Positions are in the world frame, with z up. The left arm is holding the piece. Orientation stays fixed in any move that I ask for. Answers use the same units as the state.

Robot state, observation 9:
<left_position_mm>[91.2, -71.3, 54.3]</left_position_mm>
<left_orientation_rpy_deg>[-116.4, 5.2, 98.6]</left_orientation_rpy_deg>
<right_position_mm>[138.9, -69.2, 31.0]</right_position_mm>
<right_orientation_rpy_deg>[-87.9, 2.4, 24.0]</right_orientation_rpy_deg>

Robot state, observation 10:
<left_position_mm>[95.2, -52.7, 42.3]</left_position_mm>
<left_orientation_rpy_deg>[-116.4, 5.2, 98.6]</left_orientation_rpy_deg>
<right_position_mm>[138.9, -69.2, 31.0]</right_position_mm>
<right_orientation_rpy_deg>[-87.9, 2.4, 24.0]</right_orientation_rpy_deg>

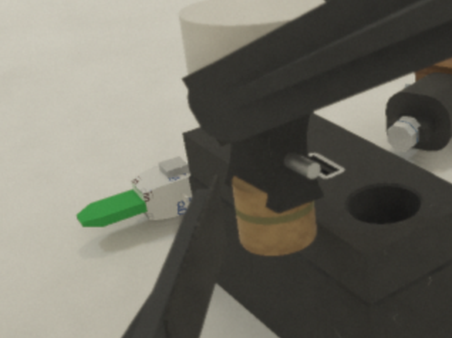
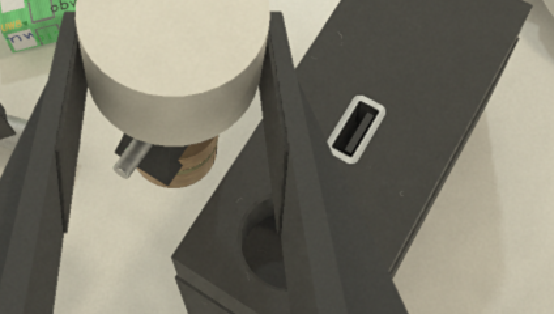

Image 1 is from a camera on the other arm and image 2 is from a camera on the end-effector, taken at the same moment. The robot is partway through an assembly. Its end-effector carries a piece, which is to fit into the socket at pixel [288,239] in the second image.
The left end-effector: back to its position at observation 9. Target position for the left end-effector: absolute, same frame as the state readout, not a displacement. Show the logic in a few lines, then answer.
Now at [95.2, -52.7, 42.3]
Move by [-4.0, -18.6, 12.0]
x: 95.2 - 4.0 = 91.2
y: -52.7 - 18.6 = -71.3
z: 42.3 + 12.0 = 54.3
Answer: [91.2, -71.3, 54.3]
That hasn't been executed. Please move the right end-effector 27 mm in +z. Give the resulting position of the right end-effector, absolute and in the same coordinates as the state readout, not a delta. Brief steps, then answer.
Now at [138.9, -69.2, 31.0]
Move by [0.0, 0.0, 27.0]
x: 138.9 + 0.0 = 138.9
y: -69.2 + 0.0 = -69.2
z: 31.0 + 27.0 = 58.0
Answer: [138.9, -69.2, 58.0]
